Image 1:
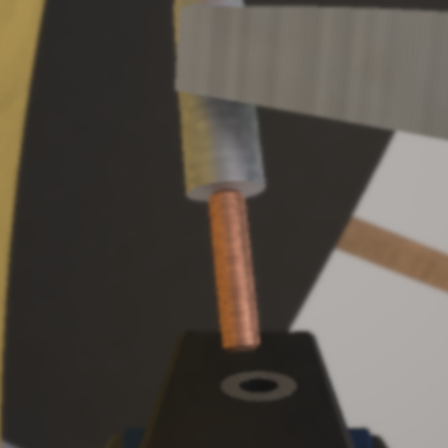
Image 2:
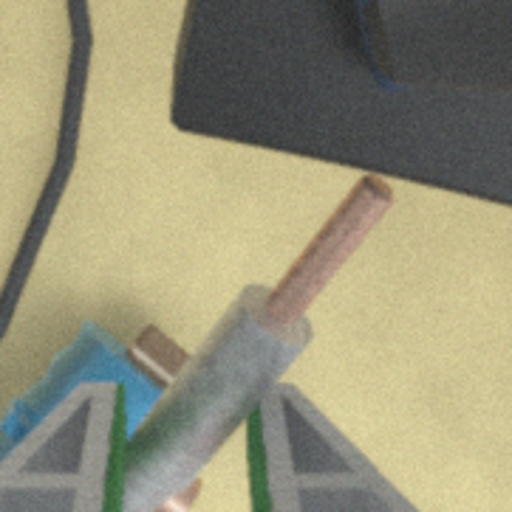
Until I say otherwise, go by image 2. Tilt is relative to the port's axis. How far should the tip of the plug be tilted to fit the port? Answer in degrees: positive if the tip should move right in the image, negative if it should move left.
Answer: -19.4°

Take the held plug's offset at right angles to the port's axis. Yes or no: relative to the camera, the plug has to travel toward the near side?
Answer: Yes
